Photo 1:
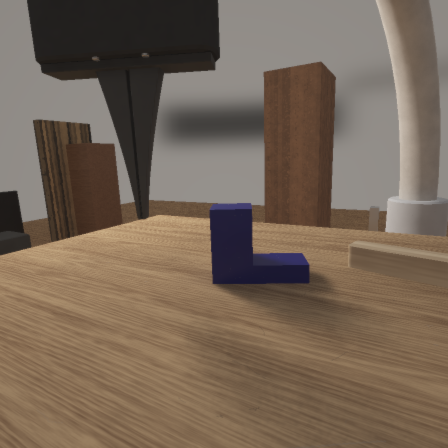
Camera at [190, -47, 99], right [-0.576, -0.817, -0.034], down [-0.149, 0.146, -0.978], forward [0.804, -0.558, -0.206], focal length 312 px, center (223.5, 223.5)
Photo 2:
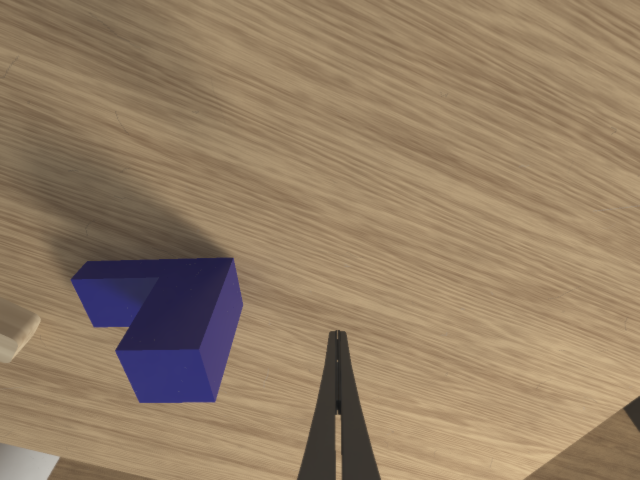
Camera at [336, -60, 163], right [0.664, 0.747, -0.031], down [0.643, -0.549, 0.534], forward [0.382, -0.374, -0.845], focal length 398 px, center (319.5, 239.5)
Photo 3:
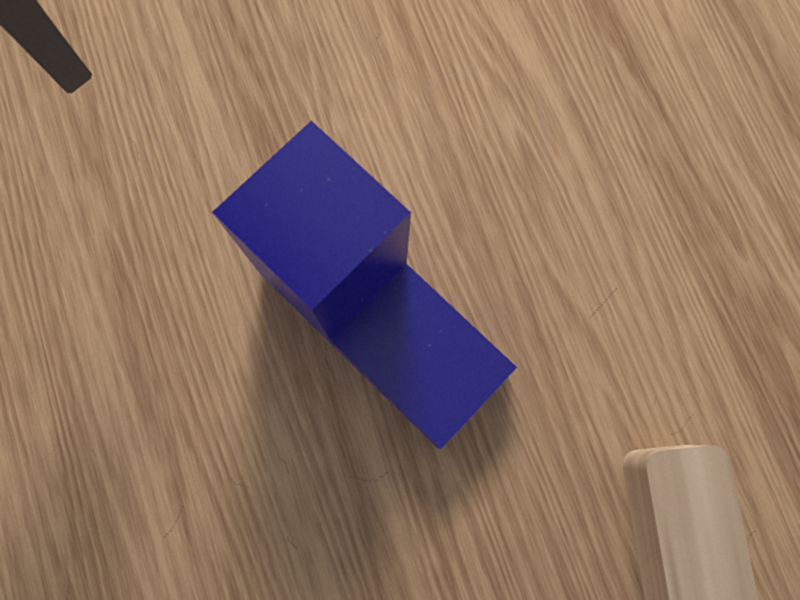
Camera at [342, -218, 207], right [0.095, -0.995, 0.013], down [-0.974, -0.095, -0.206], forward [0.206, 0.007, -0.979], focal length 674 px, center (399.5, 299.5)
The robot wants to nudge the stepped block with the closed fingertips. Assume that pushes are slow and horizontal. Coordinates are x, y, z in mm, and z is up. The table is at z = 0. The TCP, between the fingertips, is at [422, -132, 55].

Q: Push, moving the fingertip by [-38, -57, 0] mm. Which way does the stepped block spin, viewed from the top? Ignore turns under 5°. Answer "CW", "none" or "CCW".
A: CCW
